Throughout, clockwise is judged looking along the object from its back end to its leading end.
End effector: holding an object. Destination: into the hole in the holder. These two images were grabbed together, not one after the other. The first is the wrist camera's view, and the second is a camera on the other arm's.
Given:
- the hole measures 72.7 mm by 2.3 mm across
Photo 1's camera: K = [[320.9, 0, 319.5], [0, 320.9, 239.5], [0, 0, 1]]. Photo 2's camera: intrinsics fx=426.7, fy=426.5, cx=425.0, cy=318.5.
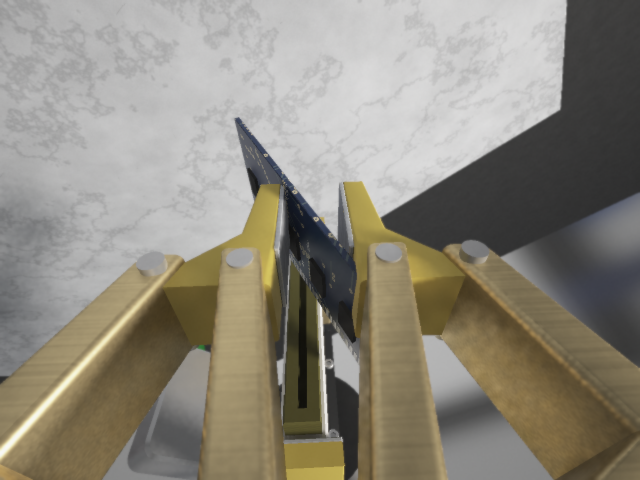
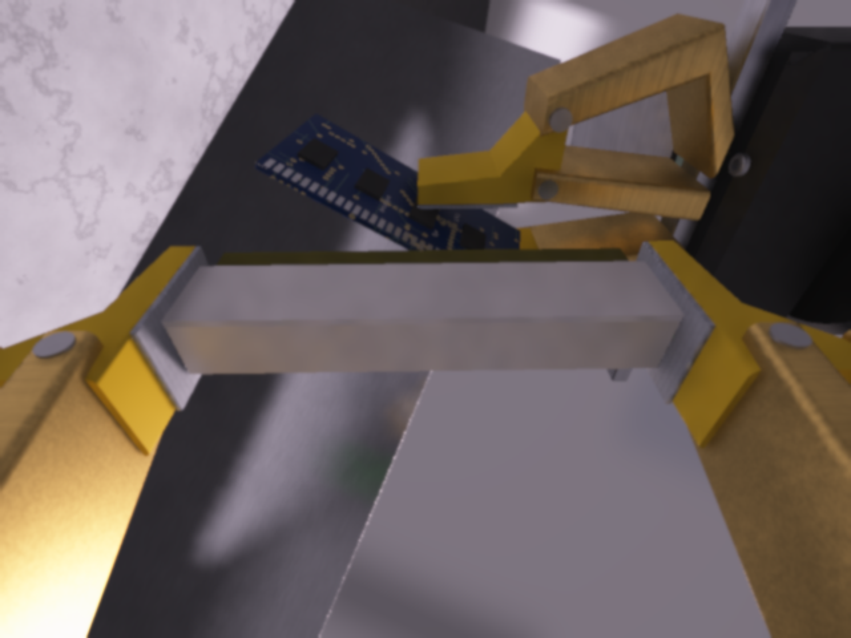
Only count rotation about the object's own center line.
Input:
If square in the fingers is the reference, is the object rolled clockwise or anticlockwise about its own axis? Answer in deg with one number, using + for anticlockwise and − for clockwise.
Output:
+28
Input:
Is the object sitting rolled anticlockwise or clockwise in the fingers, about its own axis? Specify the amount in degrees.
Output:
28° anticlockwise
